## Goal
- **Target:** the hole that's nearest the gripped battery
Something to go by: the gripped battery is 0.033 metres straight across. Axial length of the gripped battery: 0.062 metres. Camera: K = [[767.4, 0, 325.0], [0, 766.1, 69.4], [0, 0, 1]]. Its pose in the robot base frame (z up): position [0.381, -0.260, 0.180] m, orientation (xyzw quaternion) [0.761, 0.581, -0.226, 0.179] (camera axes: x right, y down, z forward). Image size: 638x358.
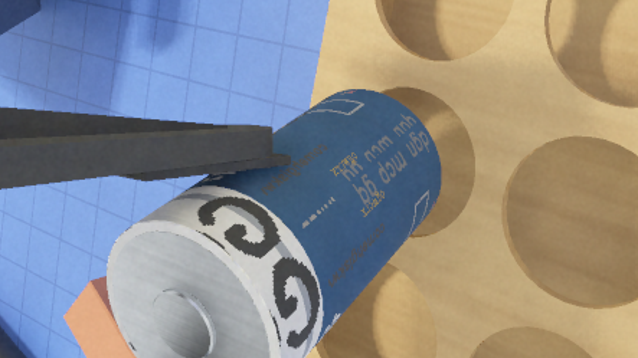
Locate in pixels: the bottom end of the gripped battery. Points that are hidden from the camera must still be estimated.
(370, 161)
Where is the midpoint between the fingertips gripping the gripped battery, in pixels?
(258, 267)
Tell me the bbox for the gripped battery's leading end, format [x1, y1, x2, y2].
[304, 88, 442, 230]
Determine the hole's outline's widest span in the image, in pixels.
151
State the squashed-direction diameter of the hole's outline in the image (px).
132
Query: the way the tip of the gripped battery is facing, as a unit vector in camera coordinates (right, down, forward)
[0.50, -0.30, 0.82]
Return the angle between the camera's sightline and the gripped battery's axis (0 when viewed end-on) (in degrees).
37
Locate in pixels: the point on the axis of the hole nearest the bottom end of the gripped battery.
(378, 168)
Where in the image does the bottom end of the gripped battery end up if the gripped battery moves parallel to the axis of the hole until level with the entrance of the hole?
(396, 155)
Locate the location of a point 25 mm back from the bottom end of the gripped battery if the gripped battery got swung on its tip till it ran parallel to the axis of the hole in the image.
(302, 175)
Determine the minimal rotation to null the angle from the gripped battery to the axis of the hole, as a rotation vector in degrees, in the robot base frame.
[-2, -17, 0]
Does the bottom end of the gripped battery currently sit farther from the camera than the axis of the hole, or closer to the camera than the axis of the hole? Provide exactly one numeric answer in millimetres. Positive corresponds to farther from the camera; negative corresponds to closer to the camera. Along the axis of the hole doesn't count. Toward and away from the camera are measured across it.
+1.7
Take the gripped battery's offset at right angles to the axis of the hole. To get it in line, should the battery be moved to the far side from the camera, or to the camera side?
To the camera side, 1.7 mm.
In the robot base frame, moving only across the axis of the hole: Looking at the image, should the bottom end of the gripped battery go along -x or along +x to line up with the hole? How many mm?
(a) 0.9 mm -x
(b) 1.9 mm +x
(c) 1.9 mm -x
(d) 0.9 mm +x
b
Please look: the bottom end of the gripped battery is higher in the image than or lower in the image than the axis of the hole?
Higher
